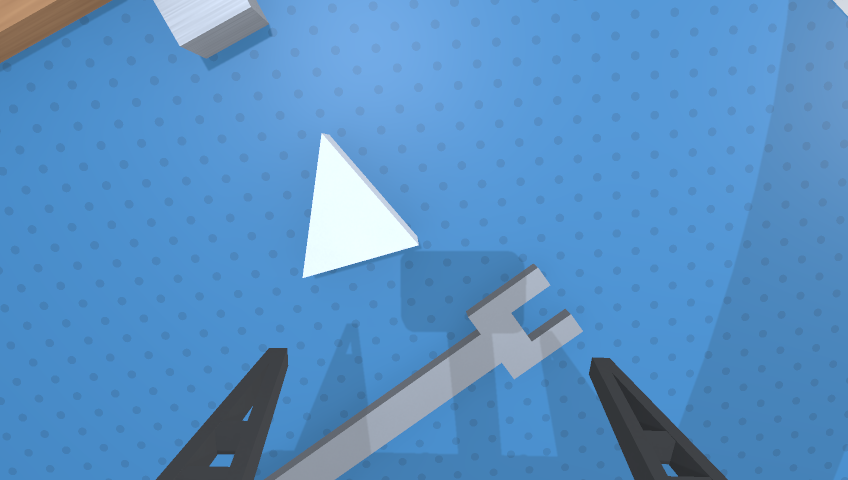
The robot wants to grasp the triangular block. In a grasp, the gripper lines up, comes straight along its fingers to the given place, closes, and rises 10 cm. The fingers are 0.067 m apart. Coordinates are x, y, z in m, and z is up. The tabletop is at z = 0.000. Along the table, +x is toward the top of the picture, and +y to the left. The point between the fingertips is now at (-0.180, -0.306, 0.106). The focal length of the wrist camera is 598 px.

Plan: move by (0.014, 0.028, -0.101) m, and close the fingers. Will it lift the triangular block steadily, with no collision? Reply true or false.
true

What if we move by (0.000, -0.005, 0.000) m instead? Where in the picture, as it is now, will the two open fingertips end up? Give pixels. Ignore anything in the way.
(310, 358) and (611, 366)

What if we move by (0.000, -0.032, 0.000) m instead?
(434, 355) and (732, 364)

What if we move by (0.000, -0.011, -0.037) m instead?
(354, 311) and (589, 319)

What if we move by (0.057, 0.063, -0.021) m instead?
(26, 97) and (312, 110)
